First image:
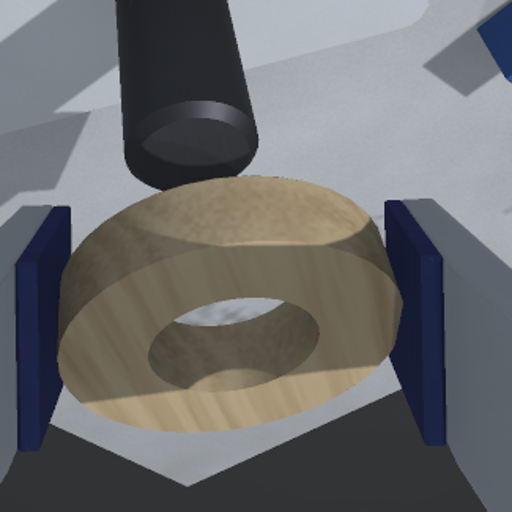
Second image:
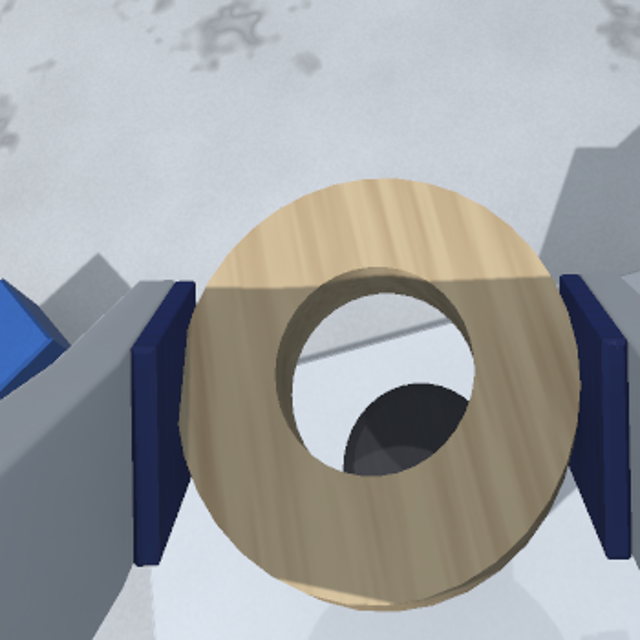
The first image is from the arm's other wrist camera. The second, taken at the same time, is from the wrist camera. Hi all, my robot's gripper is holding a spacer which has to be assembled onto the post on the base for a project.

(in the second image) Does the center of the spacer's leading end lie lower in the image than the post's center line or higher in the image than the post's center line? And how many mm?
4.9 mm higher

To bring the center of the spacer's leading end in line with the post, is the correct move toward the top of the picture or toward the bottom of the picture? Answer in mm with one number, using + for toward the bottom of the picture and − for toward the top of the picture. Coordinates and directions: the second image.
4.9

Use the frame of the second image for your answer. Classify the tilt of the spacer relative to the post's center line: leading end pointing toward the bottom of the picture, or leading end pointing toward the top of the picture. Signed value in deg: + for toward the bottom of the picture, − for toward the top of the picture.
0

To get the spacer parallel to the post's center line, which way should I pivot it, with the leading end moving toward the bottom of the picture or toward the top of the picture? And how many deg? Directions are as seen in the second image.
0°

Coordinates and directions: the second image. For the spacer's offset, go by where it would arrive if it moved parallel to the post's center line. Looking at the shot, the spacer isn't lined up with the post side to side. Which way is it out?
Left

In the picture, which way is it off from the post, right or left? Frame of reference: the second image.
left
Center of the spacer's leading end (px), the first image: (224, 281)
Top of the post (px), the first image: (193, 157)
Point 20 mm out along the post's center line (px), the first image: (211, 284)
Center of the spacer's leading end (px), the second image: (384, 386)
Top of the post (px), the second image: (419, 463)
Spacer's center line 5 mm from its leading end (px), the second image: (378, 375)
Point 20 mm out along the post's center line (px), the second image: (400, 427)
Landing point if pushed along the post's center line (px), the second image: (401, 420)
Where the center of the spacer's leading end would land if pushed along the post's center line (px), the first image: (208, 178)

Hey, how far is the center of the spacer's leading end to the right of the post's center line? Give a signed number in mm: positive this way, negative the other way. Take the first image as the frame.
1.7

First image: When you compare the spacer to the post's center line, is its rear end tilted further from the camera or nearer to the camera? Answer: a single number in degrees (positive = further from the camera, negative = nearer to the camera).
0
